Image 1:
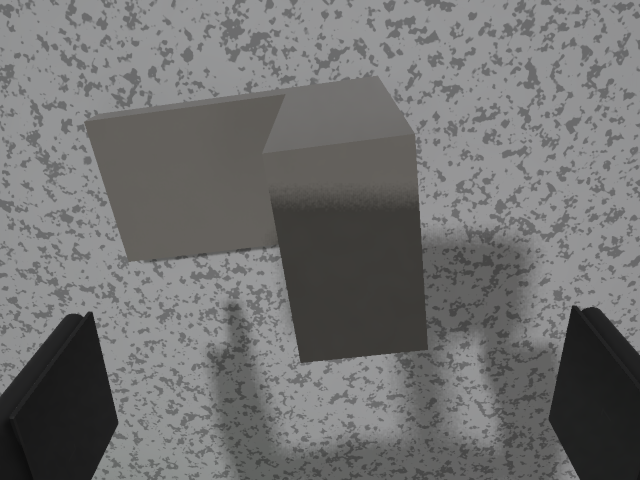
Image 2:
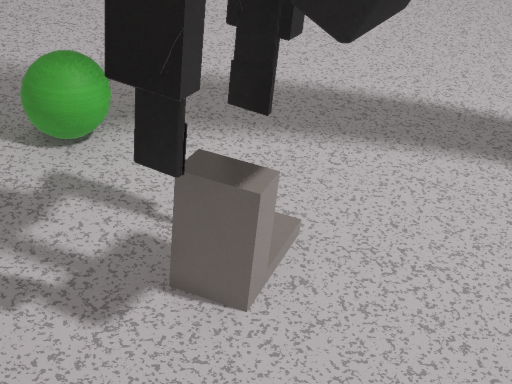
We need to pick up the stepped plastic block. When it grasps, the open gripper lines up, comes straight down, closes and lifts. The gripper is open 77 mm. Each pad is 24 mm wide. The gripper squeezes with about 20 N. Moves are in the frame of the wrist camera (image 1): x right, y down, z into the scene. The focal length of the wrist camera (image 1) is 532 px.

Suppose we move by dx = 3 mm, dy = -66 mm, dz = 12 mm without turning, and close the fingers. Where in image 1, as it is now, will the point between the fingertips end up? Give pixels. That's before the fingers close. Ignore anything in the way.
[345, 10]

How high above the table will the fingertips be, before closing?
41 mm

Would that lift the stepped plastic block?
No
